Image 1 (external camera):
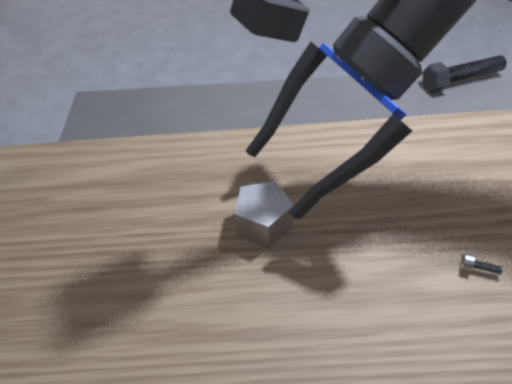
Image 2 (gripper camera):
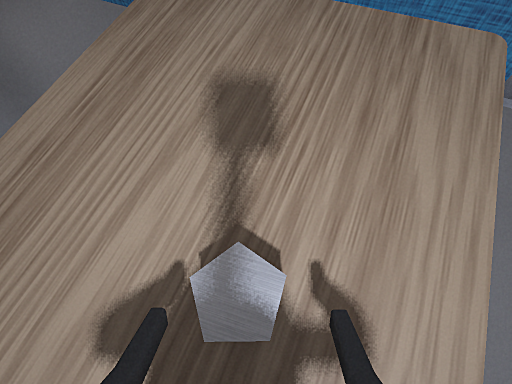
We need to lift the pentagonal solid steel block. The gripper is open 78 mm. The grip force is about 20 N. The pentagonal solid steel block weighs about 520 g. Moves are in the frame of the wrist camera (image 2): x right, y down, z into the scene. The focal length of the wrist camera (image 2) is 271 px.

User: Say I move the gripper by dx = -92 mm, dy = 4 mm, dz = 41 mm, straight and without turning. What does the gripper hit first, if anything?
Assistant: The pentagonal solid steel block

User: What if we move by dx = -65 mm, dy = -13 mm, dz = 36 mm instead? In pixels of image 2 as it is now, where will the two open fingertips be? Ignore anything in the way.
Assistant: (81, 269) and (206, 270)

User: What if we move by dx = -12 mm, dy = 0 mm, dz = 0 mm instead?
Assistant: (142, 317) and (305, 318)

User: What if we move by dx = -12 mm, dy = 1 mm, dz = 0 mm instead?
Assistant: (142, 319) and (305, 321)

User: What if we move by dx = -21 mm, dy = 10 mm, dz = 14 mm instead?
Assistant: (135, 322) and (281, 324)

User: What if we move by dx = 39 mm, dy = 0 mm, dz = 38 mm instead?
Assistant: (249, 288) and (376, 289)

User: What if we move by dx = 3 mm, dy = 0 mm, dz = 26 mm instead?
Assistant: (186, 296) and (322, 297)

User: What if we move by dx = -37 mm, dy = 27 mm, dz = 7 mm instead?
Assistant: (99, 364) and (251, 367)
